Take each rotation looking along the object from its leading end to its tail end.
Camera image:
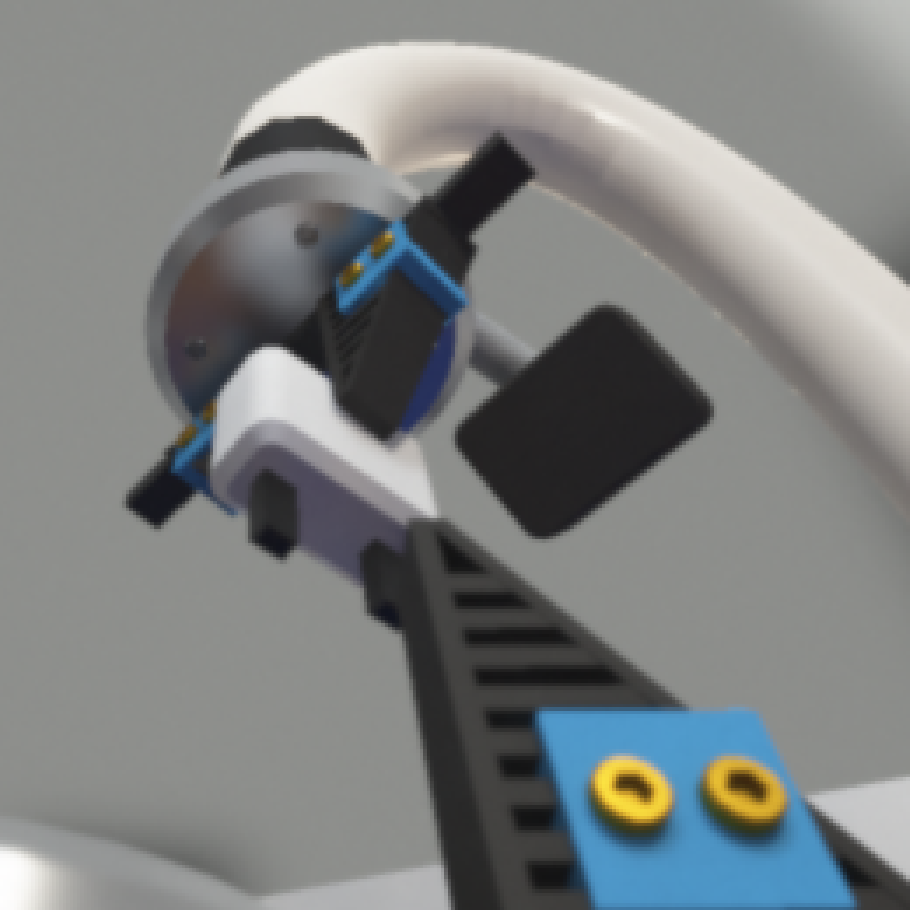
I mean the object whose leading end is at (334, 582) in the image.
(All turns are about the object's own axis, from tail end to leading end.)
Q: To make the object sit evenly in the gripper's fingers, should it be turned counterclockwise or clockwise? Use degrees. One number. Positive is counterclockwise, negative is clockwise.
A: -6.2
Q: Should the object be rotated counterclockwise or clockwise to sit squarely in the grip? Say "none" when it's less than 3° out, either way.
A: Clockwise
